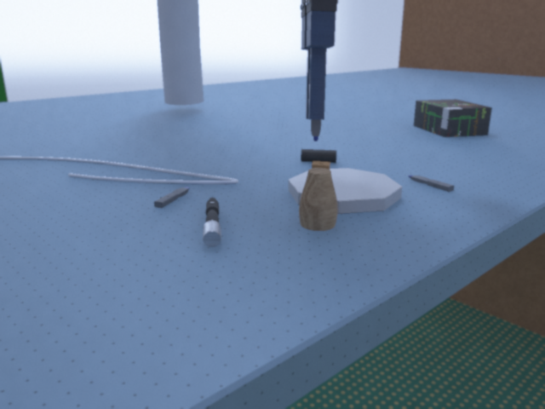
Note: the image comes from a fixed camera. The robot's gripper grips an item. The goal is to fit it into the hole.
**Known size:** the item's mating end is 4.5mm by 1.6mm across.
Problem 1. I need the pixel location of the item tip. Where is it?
(315, 141)
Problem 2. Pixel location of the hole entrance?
(321, 163)
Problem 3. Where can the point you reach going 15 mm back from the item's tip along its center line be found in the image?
(316, 124)
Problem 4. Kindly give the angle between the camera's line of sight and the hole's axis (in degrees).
75°
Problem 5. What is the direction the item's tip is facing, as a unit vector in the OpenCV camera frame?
[-0.01, 0.98, 0.21]
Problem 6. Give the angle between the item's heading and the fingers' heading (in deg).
0°
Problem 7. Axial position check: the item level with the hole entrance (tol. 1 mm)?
No
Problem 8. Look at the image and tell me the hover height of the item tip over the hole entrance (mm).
18.5 mm
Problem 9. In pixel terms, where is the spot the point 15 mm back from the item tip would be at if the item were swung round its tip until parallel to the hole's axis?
(316, 124)
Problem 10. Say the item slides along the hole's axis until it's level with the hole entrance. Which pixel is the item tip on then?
(314, 162)
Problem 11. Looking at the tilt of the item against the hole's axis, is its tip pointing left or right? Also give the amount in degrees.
0°
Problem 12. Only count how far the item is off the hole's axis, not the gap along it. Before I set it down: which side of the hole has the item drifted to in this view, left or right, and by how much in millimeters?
Left, 5.5 millimeters
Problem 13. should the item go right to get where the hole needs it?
yes
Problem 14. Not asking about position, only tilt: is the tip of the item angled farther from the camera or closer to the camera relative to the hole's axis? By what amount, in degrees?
Unclear from this view: somewhere between 22° closer and 23° farther. I'd look again from closer, or from another side.
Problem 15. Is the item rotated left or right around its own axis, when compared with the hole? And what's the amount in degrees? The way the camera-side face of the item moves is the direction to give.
Unclear from this view: somewhere between 41° left and 49° right. A closer look or another angle would help.
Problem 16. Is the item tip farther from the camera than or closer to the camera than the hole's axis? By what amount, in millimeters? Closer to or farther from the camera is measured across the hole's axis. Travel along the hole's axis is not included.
Unclear from this view: probably between 8.0 mm closer and 7.0 mm farther. I'd look again from closer, or from another side.
